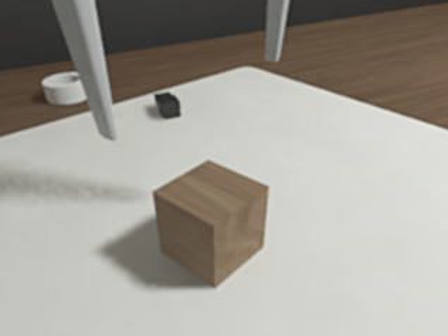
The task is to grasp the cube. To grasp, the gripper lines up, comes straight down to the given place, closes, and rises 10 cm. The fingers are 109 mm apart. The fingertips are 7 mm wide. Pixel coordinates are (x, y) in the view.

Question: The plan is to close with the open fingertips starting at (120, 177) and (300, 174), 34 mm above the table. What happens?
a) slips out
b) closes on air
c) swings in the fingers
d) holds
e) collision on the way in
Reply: a
